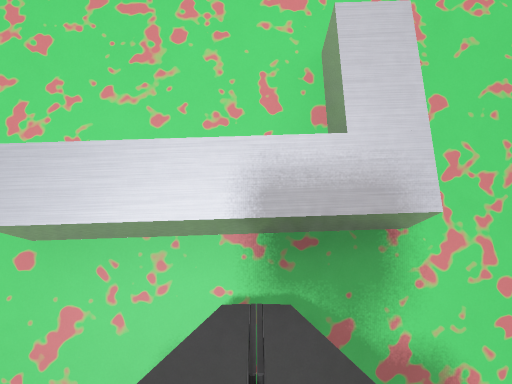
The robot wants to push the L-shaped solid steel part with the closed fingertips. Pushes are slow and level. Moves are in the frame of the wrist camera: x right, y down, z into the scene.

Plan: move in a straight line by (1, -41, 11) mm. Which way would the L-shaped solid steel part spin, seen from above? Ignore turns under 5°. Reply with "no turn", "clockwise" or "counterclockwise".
no turn

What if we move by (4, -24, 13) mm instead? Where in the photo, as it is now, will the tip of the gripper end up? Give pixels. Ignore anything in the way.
(268, 219)
